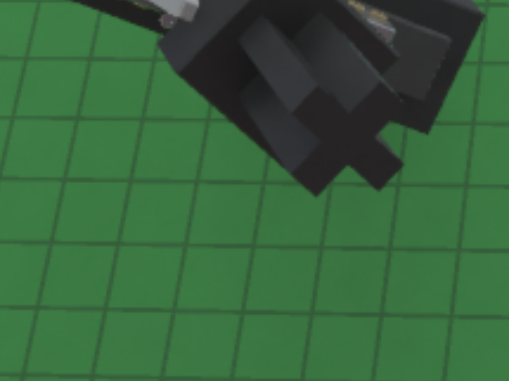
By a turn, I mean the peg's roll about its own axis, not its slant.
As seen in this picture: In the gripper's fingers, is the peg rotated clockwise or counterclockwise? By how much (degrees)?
20.5° clockwise
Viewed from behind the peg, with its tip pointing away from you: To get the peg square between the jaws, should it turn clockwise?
yes
